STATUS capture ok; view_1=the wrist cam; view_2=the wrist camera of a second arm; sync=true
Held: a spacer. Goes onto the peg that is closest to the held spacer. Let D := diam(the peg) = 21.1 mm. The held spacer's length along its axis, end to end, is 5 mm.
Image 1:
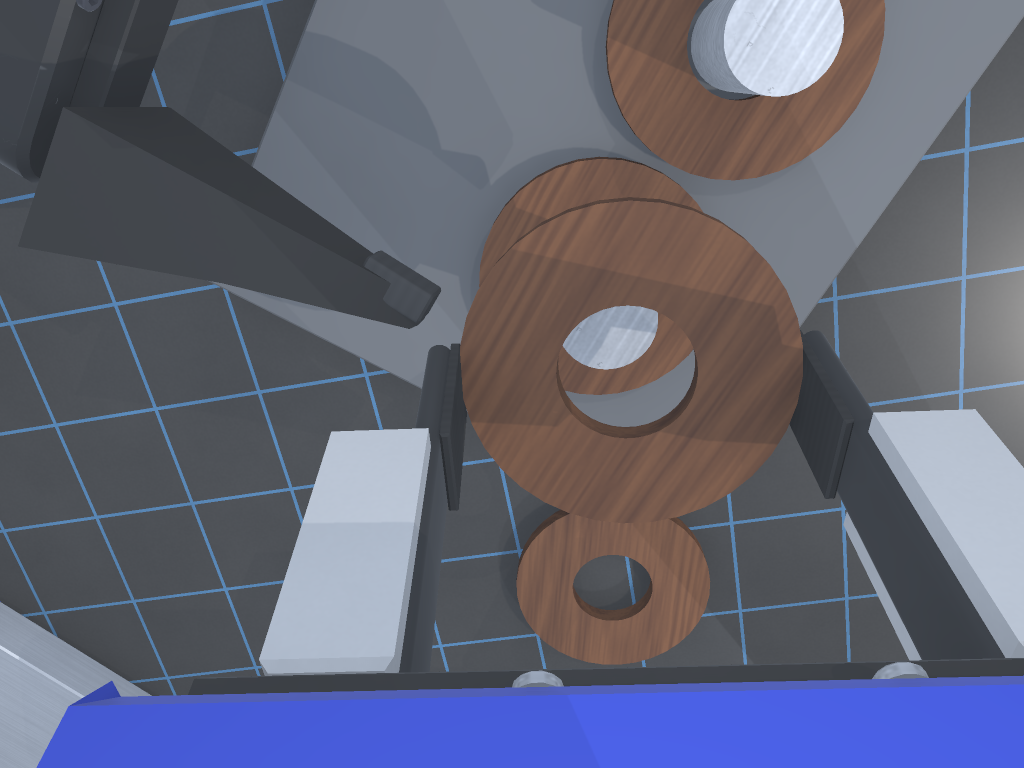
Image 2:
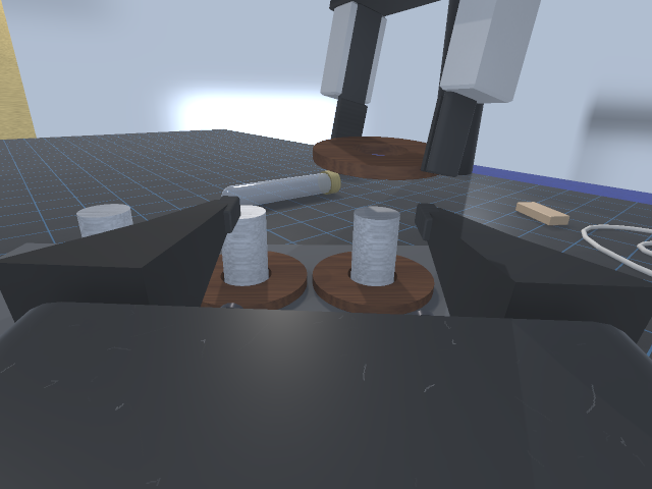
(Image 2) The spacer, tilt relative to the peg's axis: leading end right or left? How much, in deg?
1° left
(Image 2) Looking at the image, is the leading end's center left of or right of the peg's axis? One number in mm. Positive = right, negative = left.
-1
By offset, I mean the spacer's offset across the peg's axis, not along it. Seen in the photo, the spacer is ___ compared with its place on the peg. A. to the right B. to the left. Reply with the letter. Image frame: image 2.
B
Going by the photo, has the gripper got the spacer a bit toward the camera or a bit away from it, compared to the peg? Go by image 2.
A bit away from the camera, 2 mm.
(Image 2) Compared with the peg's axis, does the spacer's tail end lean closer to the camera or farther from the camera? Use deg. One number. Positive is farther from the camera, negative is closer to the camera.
-4
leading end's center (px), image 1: (625, 364)
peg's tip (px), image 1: (606, 322)
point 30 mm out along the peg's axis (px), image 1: (617, 373)
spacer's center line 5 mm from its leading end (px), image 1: (626, 373)
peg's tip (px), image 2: (377, 212)
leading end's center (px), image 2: (379, 160)
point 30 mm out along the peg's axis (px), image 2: (381, 146)
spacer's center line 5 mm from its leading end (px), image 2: (380, 149)
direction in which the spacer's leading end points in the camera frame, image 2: [-0.03, 0.90, 0.44]
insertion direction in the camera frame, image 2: [-0.02, 0.93, 0.37]
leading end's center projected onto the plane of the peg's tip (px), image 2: (375, 211)
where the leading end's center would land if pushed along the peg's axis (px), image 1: (616, 325)
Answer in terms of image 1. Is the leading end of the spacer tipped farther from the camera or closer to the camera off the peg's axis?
farther
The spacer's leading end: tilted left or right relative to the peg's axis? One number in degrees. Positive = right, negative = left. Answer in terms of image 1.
3
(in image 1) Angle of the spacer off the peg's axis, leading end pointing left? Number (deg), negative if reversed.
-3
